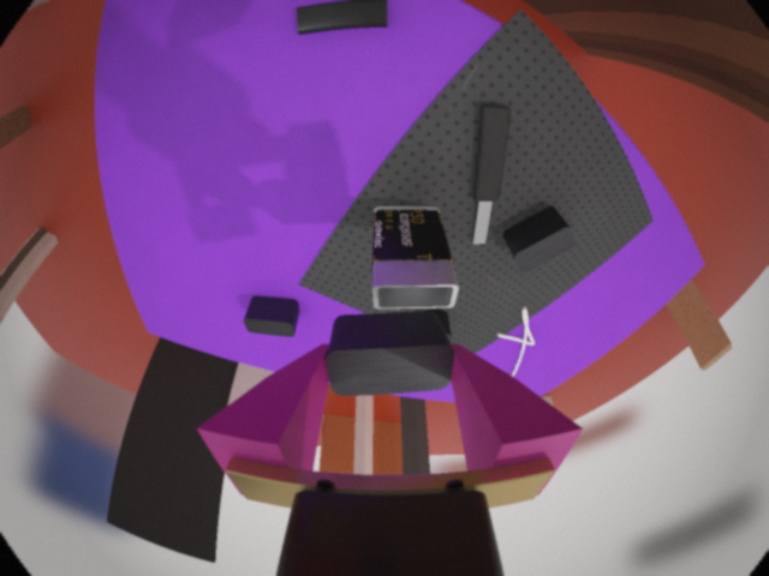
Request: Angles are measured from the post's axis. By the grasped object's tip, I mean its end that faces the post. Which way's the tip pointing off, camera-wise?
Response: Away from the camera.
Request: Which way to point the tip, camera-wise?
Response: Toward the camera.
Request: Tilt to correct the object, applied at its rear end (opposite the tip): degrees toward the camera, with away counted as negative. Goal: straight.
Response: -24°
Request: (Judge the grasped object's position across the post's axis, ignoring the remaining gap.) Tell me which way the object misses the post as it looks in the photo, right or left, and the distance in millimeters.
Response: Left, 17.9 millimeters
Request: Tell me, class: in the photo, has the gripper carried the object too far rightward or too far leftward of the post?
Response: It has carried it too far leftward.
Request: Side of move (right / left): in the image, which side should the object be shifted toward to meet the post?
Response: Right
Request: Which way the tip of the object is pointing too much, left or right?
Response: It points too much to the left.
